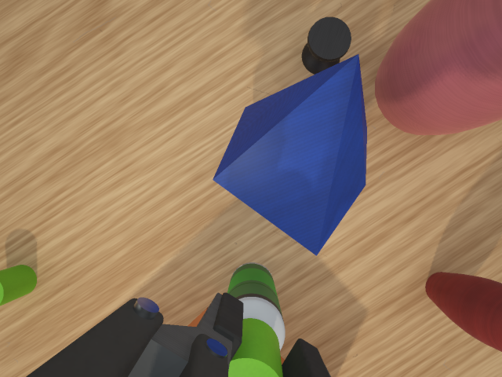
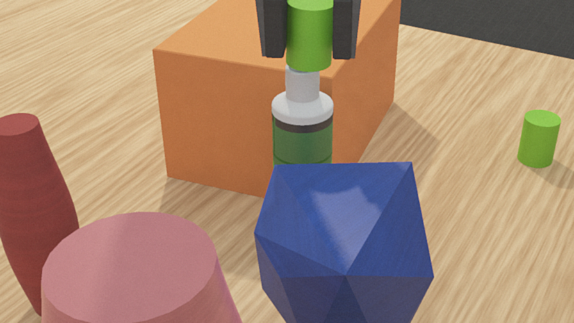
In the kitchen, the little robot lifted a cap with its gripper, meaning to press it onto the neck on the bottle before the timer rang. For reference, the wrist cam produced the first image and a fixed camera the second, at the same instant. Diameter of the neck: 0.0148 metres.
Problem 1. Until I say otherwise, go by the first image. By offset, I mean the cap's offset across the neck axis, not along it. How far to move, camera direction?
5.0 mm away from the camera.
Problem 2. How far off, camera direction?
5.0 mm too close to the camera.
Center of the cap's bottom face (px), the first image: [250, 346]
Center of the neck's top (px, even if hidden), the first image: [251, 355]
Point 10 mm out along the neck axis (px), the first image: [251, 372]
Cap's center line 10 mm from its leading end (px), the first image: [249, 362]
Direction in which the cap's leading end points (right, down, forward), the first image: [0.04, 0.02, 1.00]
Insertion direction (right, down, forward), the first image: [0.01, 0.00, 1.00]
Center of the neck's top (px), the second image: [302, 66]
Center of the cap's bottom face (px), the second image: [308, 62]
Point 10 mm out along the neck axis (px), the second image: [302, 45]
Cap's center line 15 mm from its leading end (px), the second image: [310, 28]
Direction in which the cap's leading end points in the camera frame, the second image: [-0.03, 0.84, 0.53]
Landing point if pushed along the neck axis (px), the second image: [308, 71]
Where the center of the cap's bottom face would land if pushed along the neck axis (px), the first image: [250, 341]
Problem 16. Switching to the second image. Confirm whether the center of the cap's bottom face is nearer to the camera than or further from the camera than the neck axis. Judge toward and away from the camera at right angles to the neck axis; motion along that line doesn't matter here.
Nearer
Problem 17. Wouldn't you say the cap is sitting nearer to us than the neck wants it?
Yes
